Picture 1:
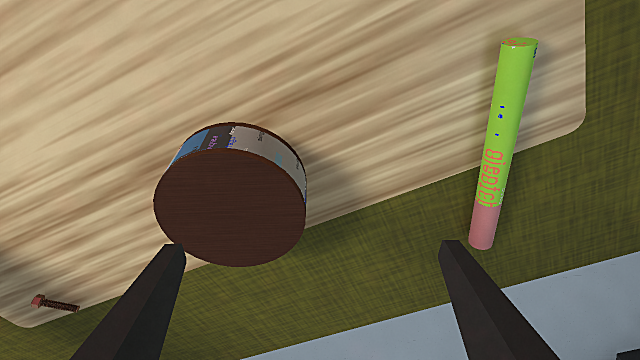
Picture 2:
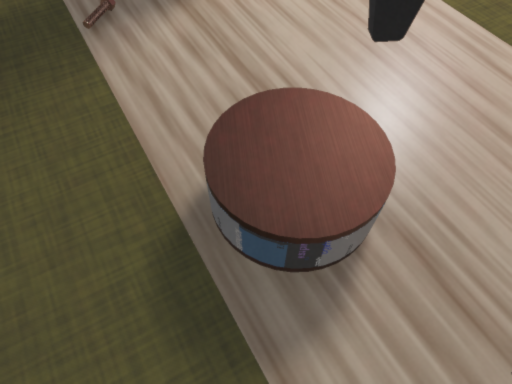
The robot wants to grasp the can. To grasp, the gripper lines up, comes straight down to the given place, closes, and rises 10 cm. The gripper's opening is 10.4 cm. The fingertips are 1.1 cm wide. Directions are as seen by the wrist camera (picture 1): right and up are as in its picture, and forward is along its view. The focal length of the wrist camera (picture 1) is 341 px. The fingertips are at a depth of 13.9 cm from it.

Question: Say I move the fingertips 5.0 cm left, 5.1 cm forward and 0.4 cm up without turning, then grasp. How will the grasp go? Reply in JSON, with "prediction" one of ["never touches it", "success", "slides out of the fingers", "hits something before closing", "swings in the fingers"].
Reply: {"prediction": "never touches it"}

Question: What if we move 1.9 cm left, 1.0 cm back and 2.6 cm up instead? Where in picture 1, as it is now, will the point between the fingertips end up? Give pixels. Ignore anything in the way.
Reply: [263, 187]

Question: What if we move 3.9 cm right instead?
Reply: [408, 249]
